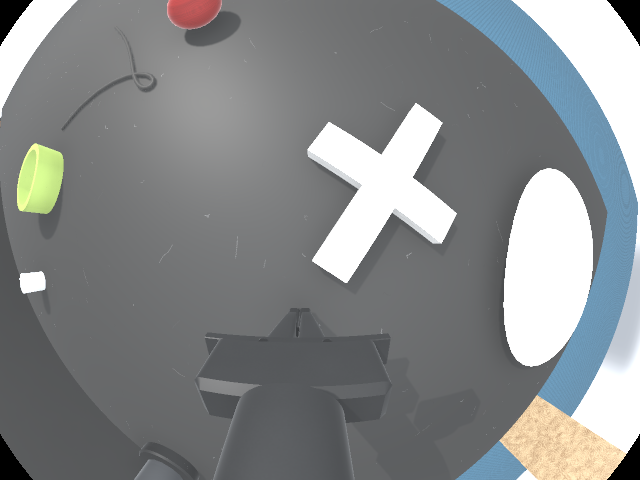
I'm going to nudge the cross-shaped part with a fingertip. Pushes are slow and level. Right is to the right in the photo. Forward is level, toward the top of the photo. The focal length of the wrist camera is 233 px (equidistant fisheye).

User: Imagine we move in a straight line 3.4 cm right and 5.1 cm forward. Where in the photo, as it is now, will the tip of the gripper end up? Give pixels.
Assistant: [346, 246]

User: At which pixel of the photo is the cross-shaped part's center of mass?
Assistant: [385, 183]

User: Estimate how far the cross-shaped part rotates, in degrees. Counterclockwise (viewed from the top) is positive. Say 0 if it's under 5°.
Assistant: 0

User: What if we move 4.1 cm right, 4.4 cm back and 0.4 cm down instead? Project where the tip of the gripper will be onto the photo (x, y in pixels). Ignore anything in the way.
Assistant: [351, 359]

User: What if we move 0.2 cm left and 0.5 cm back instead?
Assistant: [298, 319]

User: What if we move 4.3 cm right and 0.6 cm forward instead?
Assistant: [357, 304]
